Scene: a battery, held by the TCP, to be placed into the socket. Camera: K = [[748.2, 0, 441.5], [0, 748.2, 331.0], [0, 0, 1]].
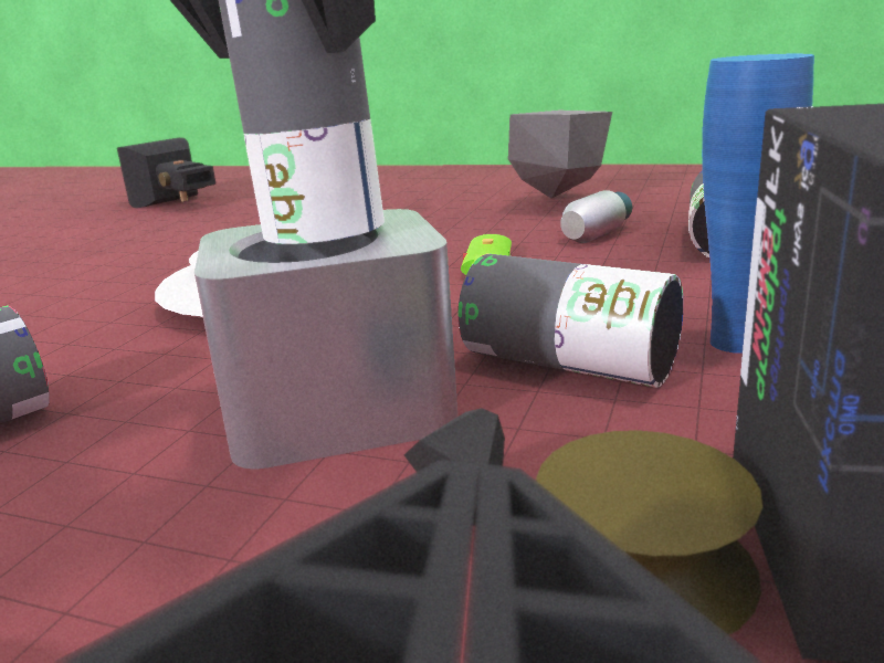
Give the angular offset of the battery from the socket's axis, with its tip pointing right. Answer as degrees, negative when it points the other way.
2
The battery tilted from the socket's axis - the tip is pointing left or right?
right
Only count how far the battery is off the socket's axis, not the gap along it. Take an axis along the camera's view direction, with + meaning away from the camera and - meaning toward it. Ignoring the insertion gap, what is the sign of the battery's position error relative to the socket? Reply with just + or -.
+
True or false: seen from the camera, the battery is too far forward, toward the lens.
False
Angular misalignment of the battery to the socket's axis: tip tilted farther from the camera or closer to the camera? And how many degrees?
3 deg closer
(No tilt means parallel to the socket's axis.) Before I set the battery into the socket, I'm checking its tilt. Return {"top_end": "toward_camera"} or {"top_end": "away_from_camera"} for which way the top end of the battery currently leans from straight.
{"top_end": "away_from_camera"}
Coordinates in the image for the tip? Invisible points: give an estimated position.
(324, 230)
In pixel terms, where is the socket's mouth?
(304, 240)
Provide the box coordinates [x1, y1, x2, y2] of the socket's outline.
[237, 224, 370, 260]
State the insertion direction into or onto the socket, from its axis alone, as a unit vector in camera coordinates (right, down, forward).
[0.07, 0.92, 0.38]
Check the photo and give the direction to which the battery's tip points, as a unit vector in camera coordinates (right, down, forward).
[0.11, 0.94, 0.33]
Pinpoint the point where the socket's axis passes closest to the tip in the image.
(304, 237)
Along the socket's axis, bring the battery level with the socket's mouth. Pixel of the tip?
(325, 233)
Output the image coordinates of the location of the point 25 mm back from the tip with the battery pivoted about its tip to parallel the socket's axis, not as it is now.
(312, 136)
